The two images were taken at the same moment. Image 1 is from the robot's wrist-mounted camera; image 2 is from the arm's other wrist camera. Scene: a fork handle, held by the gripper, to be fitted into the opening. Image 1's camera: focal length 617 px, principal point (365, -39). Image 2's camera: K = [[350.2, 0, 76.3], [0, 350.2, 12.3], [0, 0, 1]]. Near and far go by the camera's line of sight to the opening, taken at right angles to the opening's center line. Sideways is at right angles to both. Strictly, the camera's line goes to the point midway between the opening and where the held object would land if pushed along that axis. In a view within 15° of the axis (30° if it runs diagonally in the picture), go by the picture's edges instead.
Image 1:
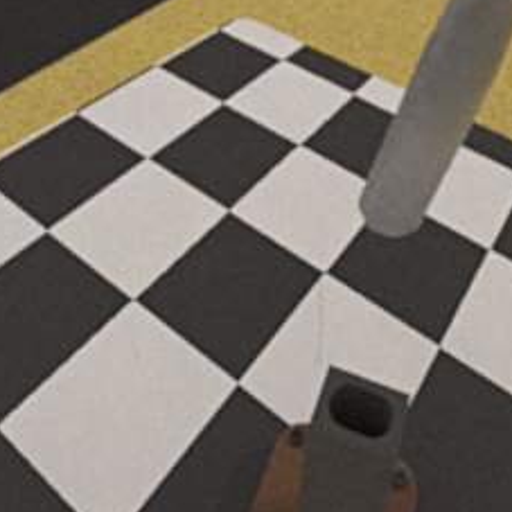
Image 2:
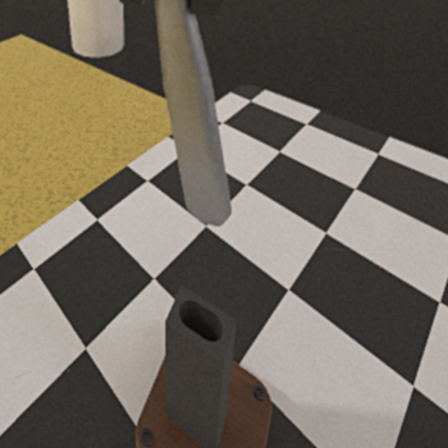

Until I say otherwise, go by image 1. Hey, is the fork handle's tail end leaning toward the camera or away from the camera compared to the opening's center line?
toward
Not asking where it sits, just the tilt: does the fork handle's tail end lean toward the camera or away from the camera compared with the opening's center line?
toward
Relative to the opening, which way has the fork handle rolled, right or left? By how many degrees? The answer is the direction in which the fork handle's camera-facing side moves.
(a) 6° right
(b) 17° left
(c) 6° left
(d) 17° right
a
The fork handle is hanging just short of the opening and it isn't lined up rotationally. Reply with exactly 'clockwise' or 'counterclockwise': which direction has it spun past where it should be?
counterclockwise
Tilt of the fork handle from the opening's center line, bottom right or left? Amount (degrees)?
left, 11°
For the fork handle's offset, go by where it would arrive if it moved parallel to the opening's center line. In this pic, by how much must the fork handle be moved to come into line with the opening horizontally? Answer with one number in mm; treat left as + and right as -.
-2.2 mm
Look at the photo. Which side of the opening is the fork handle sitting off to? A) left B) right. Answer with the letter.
A
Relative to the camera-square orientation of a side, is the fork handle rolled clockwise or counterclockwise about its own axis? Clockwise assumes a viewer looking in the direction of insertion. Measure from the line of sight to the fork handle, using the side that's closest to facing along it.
counterclockwise
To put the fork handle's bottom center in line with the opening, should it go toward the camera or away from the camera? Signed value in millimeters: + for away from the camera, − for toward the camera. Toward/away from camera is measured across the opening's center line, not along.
-4.6
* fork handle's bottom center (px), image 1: (382, 224)
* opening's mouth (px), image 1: (360, 410)
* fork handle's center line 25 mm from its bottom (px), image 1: (424, 136)
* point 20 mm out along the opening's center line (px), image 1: (370, 357)
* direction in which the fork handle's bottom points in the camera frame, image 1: [-0.28, 0.83, 0.49]
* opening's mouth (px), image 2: (200, 320)
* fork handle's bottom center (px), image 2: (210, 219)
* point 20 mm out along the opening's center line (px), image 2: (202, 281)
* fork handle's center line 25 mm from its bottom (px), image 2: (197, 143)
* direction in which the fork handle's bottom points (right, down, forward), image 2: [0.22, 0.95, 0.20]
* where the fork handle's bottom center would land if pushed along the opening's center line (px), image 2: (203, 337)
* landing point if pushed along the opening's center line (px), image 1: (355, 387)
